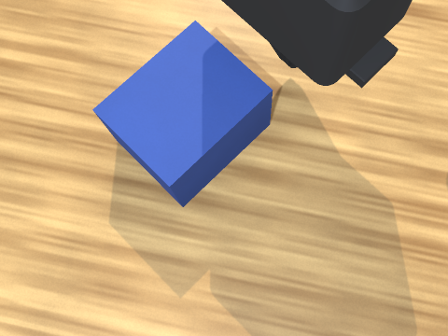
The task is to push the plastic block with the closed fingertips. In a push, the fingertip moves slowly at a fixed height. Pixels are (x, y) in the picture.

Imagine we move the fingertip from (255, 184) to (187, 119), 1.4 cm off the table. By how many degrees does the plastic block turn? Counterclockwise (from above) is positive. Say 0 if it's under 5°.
0
